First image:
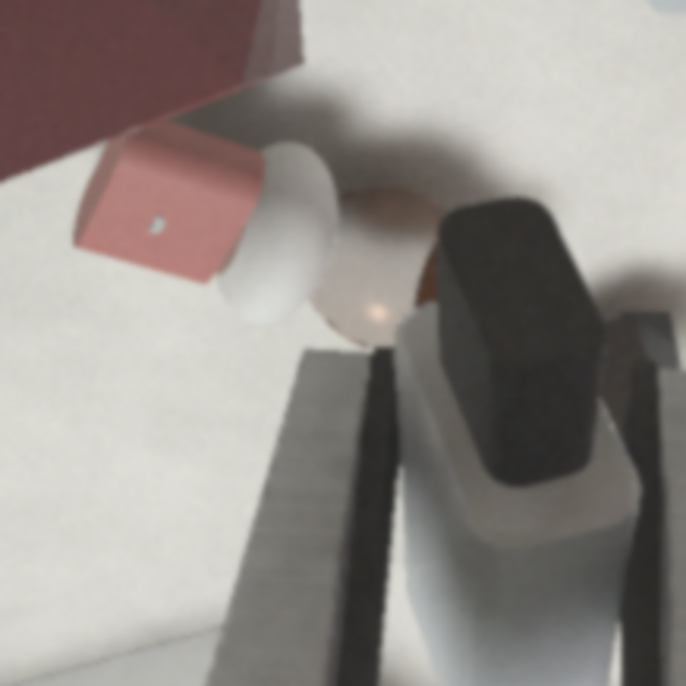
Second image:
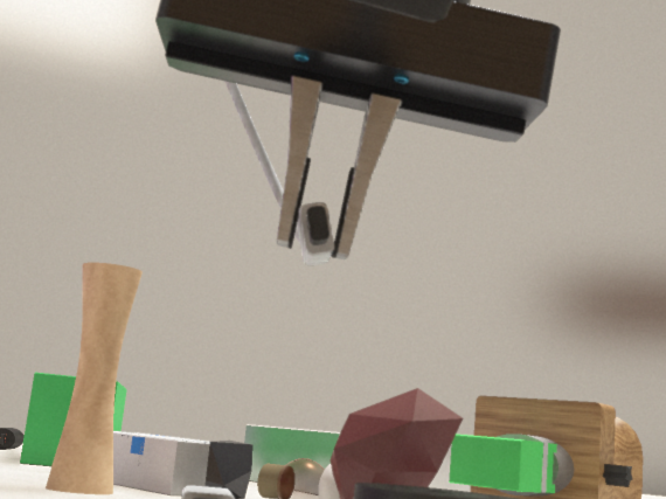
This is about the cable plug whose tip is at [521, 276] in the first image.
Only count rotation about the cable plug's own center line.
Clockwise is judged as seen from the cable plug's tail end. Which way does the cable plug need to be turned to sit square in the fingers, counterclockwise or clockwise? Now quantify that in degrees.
Counterclockwise, 21 degrees
